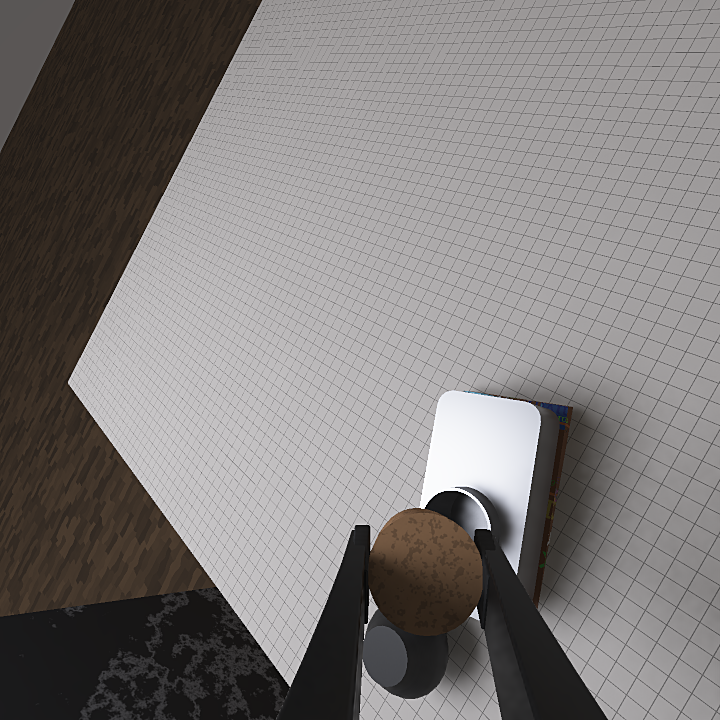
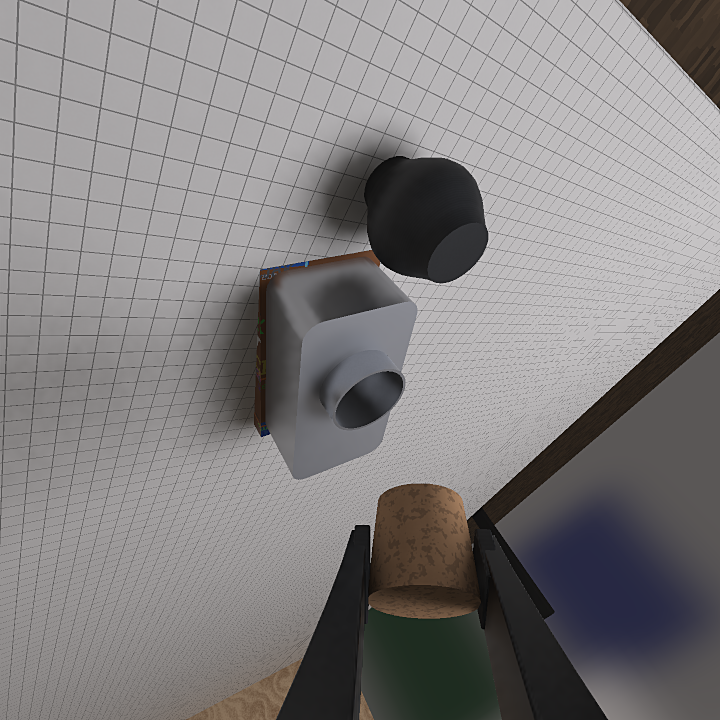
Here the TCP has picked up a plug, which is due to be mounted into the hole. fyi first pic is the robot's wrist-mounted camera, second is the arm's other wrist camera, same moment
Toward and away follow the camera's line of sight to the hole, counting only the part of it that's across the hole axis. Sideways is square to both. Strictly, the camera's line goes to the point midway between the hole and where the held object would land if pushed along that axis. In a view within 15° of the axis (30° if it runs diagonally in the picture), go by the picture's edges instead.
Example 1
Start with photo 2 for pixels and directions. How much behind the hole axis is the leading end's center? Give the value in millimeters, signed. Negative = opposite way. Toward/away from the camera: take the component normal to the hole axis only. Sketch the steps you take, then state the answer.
Photo 2: leading end at [419, 503], hole at [370, 400]
Photo 1: leading end at [417, 550], hole at [453, 527]
Let g be the gap along the axis, d the offset away from photo 2's camera, and s the offset to the right in photo 2
s ≈ -7.2 mm
In photo 2 it looks 39.2 mm out along the axis: 0.85 g + 0.52 d + 0.01 s = 39.2
In photo 1 it looks 4.3 mm across the axis (down is positive): -1.0 d = 4.3
Solving: g = 48.8 mm, d = -4.3 mm
=> -4.3
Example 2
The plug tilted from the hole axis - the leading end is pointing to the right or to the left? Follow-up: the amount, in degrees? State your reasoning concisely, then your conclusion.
Leading end at [419, 503]
30 mm back along its center line: [423, 594]
If it were straight, that would be at [474, 581]
The difference has a component of 48.7 px to the left
At about 3.23 px/mm, that's 48.7 / 3.23 = 15.1 mm
Its tail end leans asin(15.1 / 30) = 30° that way, so its leading end points to the right
=> 30° right
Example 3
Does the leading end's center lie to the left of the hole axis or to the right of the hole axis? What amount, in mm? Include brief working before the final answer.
Leading end at [419, 503], hole at [370, 400]
Gap along the axis ≈ 48.7 mm
Pushed straight in, it lands at [352, 406]
Its miss has a component of 17.4 px to the left
Scale that way ≈ 2.41 px/mm
Offset = 17.4 / 2.41 = 7.2 mm
=> 7.2 mm left
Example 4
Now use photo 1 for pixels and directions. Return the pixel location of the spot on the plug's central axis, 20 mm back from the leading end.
[422, 563]
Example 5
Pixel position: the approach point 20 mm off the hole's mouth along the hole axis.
[433, 532]
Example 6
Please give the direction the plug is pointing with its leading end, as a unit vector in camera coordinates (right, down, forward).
[0.05, 0.18, 0.98]
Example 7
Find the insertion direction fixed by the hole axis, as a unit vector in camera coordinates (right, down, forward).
[0.58, 0.17, 0.80]
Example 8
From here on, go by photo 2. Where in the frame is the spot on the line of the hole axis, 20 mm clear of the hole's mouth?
[395, 435]
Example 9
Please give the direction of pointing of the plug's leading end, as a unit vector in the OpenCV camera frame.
[0.05, -0.74, 0.67]
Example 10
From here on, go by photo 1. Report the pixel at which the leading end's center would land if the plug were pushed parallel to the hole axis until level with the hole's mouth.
[470, 533]
